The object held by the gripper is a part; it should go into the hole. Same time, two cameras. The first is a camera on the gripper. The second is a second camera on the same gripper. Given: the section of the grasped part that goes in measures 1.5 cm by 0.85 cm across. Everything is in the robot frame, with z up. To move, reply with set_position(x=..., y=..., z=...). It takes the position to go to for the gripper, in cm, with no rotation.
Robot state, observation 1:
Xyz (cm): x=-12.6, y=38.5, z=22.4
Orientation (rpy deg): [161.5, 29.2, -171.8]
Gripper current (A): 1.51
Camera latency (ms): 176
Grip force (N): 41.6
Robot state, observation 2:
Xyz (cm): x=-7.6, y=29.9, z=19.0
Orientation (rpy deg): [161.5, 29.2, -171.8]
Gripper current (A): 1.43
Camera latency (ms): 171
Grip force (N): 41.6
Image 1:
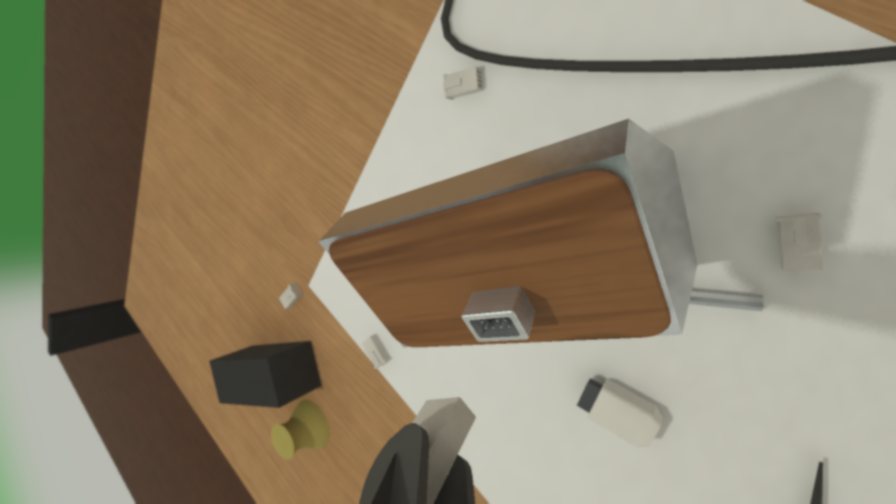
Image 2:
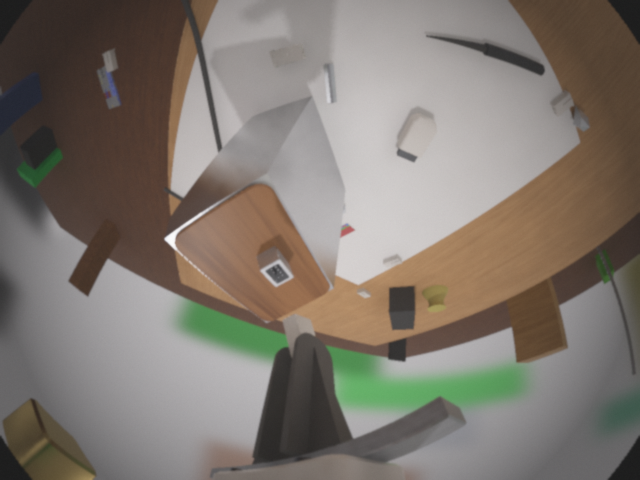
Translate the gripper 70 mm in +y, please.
set_position(x=-7.6, y=36.9, z=19.0)
